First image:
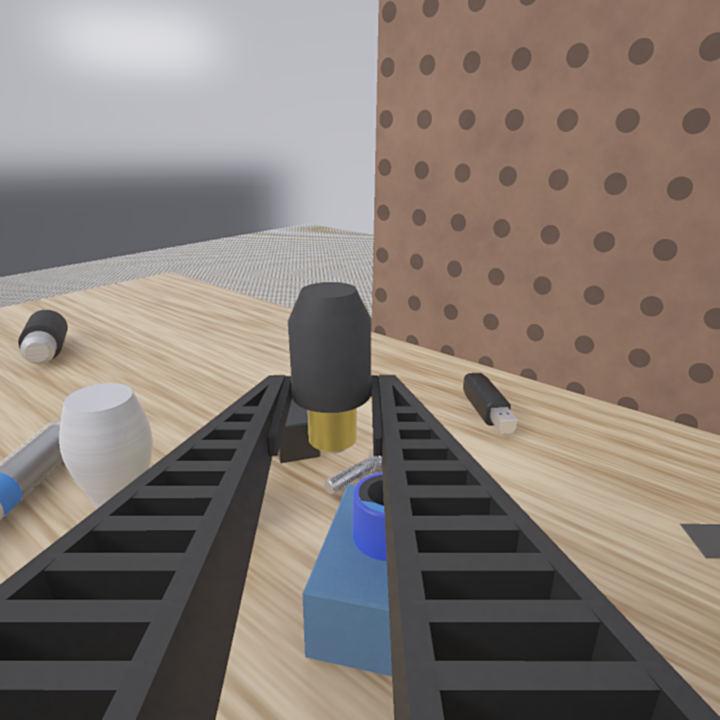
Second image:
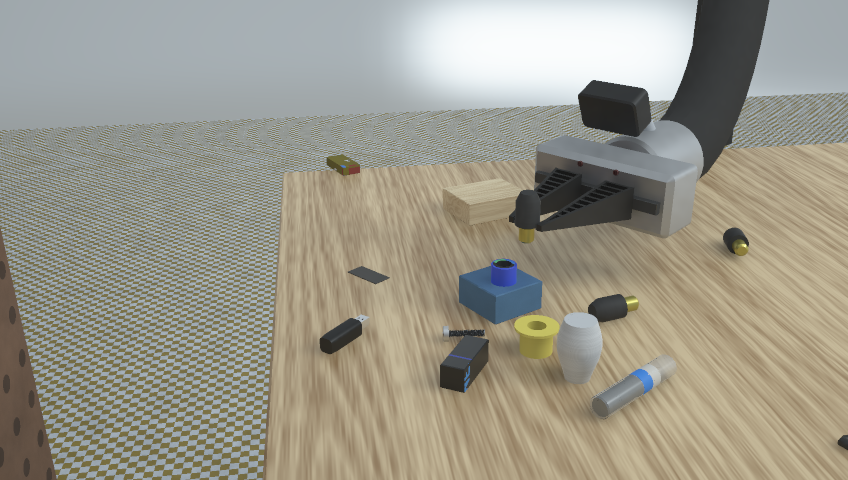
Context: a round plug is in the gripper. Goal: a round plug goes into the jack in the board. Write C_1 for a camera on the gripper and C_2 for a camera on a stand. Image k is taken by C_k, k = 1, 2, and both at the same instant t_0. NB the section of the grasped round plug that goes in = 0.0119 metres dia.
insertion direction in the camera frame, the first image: [-0.01, 0.92, 0.40]
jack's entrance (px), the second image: (503, 263)
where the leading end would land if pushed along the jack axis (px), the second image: (525, 265)
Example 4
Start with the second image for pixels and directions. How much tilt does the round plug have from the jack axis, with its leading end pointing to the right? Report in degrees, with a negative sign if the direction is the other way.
-1
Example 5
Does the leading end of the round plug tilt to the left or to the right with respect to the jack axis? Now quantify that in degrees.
left, 1°
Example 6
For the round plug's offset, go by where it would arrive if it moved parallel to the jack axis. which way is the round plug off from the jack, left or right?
right
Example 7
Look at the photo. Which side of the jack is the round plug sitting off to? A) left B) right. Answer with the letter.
B
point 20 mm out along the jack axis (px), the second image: (504, 239)
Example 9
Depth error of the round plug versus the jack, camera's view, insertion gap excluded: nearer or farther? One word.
nearer
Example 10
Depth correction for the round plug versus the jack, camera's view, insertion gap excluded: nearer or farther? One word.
farther
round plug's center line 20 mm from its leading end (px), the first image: (331, 370)
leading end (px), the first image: (333, 444)
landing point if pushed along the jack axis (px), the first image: (333, 510)
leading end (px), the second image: (526, 241)
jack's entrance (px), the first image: (389, 492)
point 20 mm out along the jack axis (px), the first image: (391, 430)
